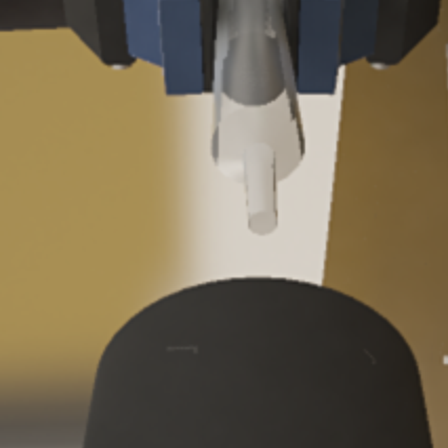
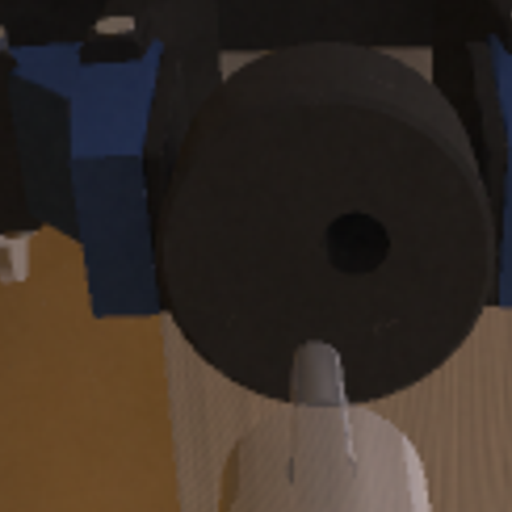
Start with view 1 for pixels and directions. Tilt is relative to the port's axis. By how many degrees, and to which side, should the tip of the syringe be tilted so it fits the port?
2° to the left
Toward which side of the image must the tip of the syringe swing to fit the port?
Left
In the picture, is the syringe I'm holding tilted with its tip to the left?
No
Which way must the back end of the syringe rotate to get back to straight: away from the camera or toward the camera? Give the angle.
Toward the camera, 2°
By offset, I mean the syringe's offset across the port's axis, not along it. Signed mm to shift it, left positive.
3.5 mm
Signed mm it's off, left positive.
-3.5 mm
